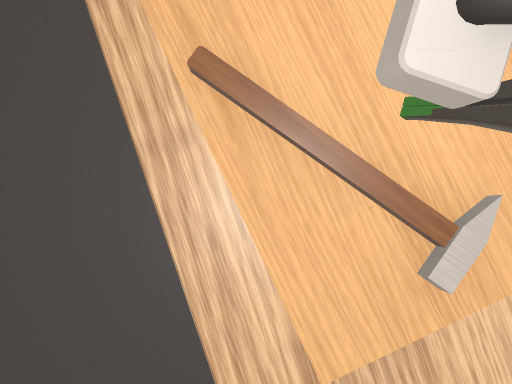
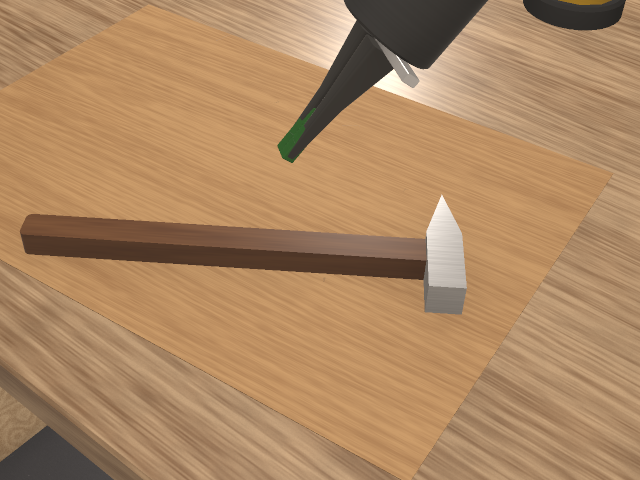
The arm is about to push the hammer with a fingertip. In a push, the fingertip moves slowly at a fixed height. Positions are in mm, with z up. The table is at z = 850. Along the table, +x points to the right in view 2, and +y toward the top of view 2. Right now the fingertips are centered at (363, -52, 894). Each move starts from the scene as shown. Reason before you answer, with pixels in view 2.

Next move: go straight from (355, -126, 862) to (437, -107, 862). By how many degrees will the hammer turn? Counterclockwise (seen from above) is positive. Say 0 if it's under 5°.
Center of mass: (407, 258)
Path: (266, 272) to (401, 254)
Looking along the push, its line passes 3 mm left of the center of mass.
The fingertip meets that side 74° from head-on, so it slides along it, and the force ends up left of the center of mass.
That turns it clockwise.
Answer: -27

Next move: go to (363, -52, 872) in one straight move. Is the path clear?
Path of the gripper's tip: (284, 154) to (284, 181)
Height above the table: 44 mm to 22 mm
Nothing is in the way.
Answer: Yes.

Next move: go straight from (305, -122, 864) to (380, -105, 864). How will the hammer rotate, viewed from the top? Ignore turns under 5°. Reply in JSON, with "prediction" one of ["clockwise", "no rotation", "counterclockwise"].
Center of mass: (407, 258)
Path: (184, 262) to (310, 246)
Looking along the push, its line passes 18 mm left of the center of mass.
Pushing on the left turns it clockwise.
Answer: {"prediction": "clockwise"}

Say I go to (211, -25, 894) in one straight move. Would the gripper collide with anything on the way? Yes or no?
Path of the gripper's tip: (284, 154) to (54, 123)
Height above the table: 44 mm to 44 mm
Nothing is in the way.
Answer: No

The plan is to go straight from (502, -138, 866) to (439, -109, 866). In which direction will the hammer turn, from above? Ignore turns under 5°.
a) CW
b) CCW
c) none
Center of mass: (407, 258)
Path: (516, 287) to (406, 251)
The line of the push goes through the center of mass.
That leaves almost no lever to turn it.
Answer: c
